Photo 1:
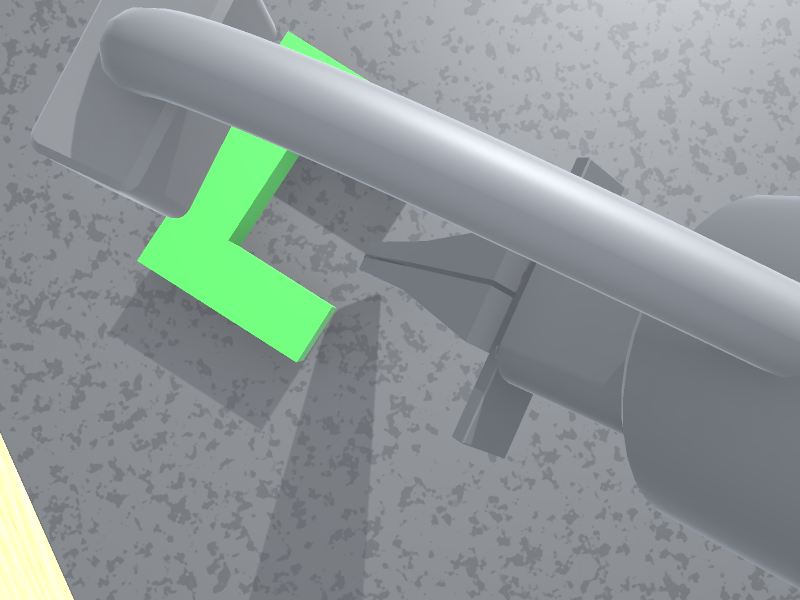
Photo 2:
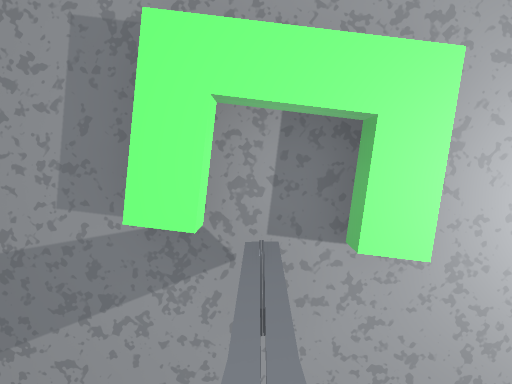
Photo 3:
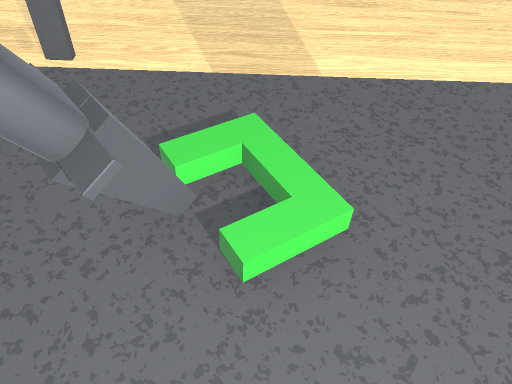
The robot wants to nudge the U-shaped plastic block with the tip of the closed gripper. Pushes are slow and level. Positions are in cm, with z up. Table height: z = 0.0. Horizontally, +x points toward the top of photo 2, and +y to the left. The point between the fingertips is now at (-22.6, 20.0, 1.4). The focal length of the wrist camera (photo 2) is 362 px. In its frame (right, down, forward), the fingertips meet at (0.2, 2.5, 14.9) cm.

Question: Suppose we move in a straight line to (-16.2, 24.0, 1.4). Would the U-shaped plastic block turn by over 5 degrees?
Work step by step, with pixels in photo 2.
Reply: The push goes from (262, 253) to (160, 95).
In photo 2, it goes mostly up.
The center of mass is at (290, 120).
The push's line passes left of the center of mass.
Pushing up, left of the center of mass, turns it clockwise.
Answer: Yes
